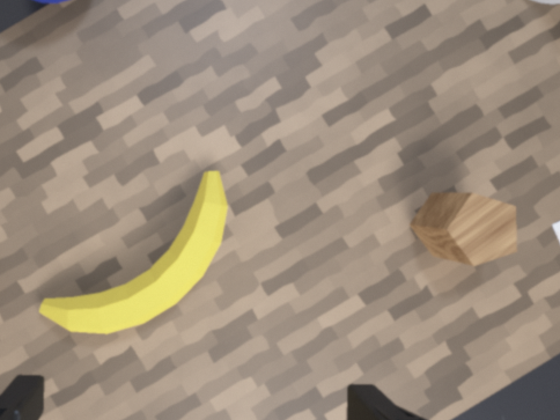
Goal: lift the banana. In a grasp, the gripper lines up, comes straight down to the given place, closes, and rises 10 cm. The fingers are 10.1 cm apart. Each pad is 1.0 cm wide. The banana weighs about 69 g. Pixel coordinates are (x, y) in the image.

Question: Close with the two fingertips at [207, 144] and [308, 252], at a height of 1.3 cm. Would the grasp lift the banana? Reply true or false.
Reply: false
